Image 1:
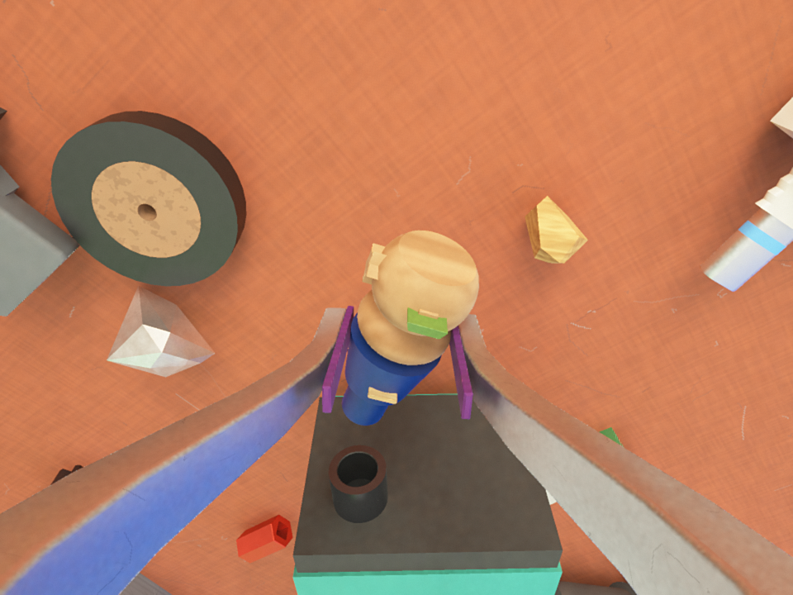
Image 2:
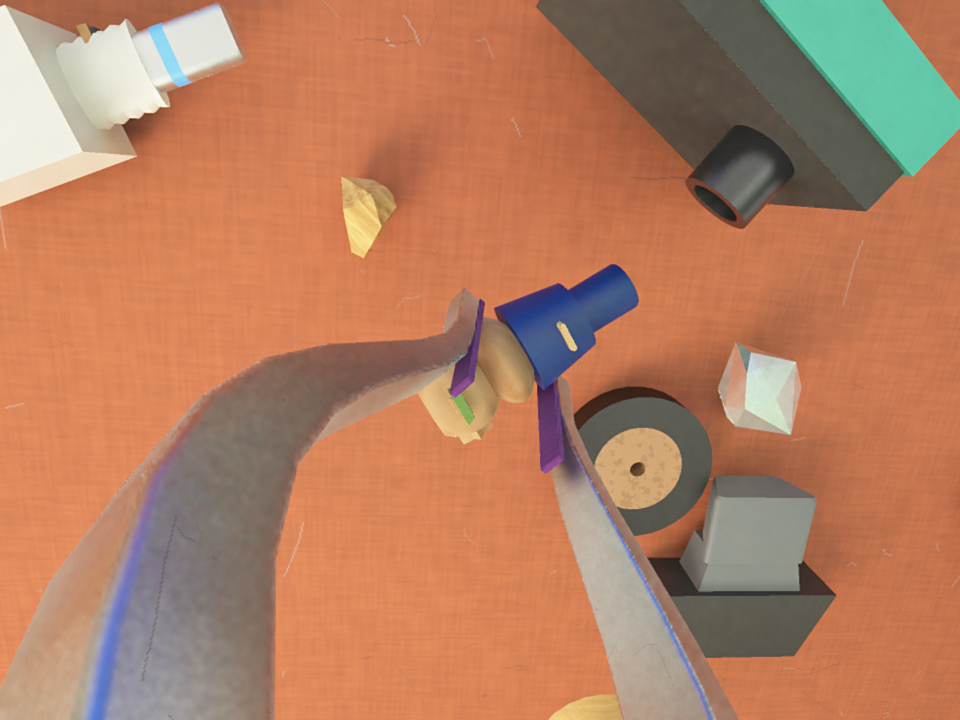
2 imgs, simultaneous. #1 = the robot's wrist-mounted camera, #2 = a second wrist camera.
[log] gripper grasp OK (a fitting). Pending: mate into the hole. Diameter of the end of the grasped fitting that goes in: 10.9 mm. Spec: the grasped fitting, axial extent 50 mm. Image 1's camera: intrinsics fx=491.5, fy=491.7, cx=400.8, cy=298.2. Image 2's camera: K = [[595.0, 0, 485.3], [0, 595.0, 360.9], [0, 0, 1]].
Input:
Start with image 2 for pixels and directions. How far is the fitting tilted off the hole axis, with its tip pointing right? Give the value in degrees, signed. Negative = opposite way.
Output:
16

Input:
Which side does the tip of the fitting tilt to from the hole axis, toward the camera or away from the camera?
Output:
Away

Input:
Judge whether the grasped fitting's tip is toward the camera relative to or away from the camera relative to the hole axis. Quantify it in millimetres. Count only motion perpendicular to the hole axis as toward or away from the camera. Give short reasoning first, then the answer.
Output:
Image 2: tip at (624, 284), hole at (714, 203)
Image 1: tip at (362, 407), hole at (357, 468)
Let g be the gap along the axis, d the offset away from image 2's camera, and s the offset to the right in image 2
s ≈ -2.6 mm
In image 2 it looks 23.7 mm out along the axis: 0.97 g + 0.25 d = 23.7
In image 1 it looks 14.2 mm out along the axis: 0.59 g + 0.79 d - 0.16 s = 14.2
Solving: g = 24.7 mm, d = -1.0 mm
Answer: 1.0 mm toward

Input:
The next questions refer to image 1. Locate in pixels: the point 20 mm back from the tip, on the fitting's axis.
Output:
(387, 357)

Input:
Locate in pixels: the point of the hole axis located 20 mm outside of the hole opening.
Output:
(352, 419)

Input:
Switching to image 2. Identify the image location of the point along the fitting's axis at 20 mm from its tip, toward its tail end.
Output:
(546, 332)

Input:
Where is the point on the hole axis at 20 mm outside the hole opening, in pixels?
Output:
(648, 276)

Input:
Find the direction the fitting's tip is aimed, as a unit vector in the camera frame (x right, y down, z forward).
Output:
[0.85, -0.52, 0.05]

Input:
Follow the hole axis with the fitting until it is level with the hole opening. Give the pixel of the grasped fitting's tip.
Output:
(706, 194)

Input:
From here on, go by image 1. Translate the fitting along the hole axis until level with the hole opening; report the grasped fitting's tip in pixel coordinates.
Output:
(367, 469)

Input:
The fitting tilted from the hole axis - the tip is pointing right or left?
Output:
Left

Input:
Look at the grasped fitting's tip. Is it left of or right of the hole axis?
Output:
Right

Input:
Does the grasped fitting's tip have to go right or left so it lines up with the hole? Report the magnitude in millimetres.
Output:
2.8 mm left
